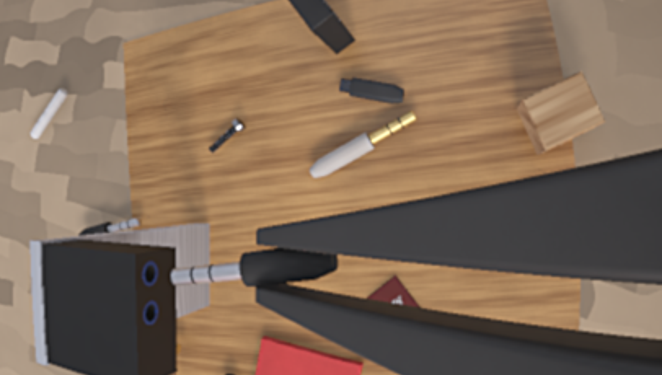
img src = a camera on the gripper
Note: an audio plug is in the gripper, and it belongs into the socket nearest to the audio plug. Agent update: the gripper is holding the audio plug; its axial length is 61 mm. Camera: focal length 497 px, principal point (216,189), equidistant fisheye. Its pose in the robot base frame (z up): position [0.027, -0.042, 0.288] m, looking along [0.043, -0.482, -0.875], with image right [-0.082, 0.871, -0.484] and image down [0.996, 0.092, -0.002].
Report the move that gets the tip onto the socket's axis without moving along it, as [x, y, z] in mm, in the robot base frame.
[-0.1, 0.0, -1.1]
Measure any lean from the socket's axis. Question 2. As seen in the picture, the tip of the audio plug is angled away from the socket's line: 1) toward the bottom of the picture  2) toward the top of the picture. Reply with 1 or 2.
1
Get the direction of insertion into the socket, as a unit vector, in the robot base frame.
[0.09, -1.00, 0.00]
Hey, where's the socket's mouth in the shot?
(150,273)
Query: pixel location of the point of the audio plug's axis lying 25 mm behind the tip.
(234,271)
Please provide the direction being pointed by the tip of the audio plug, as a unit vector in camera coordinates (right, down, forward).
[-0.86, 0.18, 0.48]
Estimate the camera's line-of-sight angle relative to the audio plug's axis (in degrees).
55
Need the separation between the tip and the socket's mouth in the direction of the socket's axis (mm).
11.9
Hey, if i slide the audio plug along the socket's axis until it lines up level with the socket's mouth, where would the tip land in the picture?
(148,274)
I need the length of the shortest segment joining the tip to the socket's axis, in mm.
1.1
